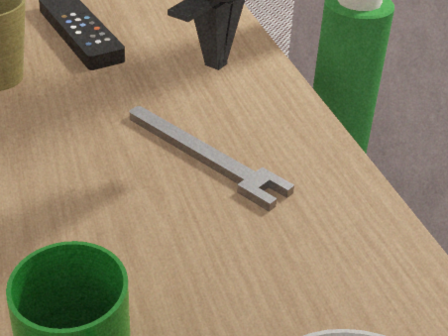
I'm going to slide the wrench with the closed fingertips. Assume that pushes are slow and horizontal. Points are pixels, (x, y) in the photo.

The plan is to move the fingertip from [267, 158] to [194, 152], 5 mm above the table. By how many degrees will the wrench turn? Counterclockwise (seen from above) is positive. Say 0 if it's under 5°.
0
